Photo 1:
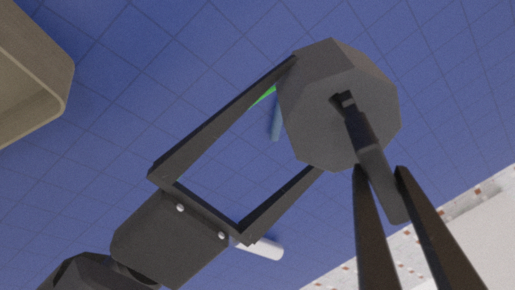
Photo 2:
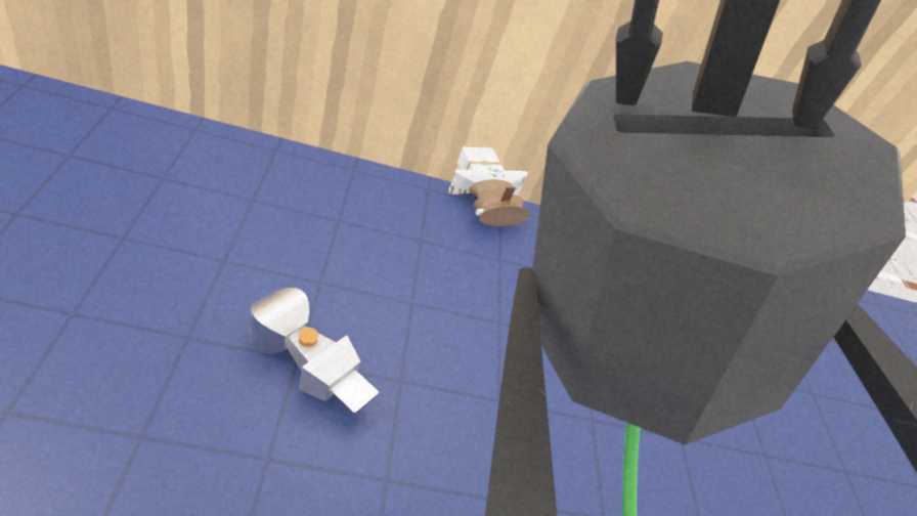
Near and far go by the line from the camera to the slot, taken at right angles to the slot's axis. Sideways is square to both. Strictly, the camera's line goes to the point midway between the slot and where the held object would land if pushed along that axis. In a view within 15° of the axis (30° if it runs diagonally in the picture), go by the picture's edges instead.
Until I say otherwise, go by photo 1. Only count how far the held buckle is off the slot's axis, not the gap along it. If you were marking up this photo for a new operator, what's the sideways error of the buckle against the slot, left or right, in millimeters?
Right, 1 mm
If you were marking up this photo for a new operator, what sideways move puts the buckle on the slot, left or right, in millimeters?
Left, 1 mm
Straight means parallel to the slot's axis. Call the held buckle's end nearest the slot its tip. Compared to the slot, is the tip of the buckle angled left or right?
Right.
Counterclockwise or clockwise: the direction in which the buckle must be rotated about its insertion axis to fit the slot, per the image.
counterclockwise
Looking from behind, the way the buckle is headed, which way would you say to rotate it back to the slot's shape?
Counterclockwise.
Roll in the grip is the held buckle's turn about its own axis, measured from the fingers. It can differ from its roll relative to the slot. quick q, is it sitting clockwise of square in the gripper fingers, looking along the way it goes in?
no
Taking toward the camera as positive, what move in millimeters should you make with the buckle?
-2 mm
